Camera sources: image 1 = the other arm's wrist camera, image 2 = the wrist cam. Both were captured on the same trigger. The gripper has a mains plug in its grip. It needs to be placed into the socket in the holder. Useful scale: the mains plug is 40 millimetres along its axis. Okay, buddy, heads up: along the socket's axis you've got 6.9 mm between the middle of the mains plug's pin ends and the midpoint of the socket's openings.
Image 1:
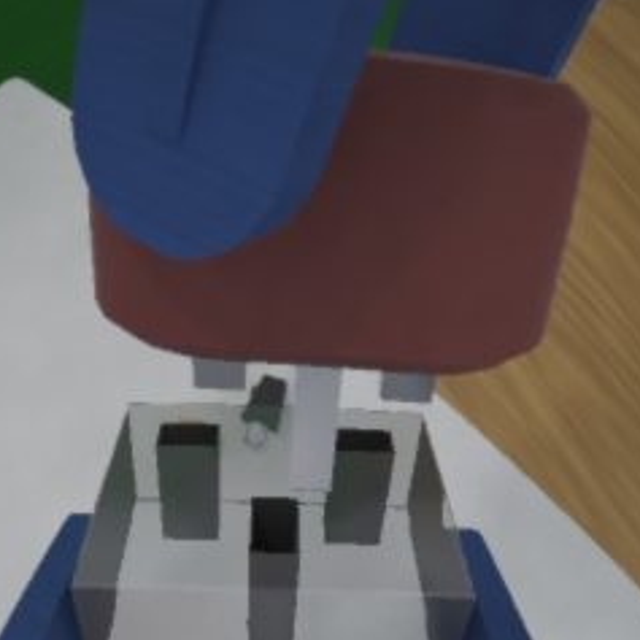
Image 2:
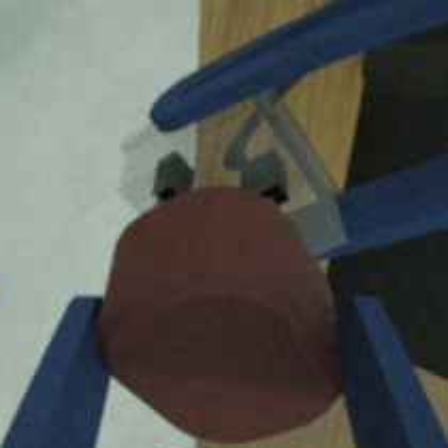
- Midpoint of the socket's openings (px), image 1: (275, 481)
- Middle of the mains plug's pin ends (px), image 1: (311, 430)
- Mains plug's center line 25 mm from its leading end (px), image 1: (328, 206)
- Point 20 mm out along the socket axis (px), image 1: (283, 320)
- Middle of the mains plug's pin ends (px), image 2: (225, 225)
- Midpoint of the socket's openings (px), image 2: (236, 216)
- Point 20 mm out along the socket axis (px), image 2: (237, 278)
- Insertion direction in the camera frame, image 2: [-0.03, -0.76, 0.65]
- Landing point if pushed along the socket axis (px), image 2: (225, 206)
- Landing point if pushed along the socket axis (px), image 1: (307, 480)

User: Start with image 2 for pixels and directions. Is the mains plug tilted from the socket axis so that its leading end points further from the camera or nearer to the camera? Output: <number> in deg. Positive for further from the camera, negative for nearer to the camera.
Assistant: -0.3

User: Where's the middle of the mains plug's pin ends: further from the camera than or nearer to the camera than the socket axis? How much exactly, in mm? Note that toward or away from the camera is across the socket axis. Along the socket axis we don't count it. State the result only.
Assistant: Nearer, 2.9 mm

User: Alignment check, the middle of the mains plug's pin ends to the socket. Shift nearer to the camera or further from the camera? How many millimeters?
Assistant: Further, 2.9 mm

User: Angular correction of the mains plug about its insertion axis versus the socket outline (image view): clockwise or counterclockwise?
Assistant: counterclockwise

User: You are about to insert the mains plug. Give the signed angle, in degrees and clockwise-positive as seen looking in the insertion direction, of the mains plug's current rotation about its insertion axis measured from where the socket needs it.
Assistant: +3.0°

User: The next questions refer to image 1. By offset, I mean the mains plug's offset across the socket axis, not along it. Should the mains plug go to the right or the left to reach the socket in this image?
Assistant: The left

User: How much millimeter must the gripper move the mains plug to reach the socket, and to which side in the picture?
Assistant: 3.6 mm to the left
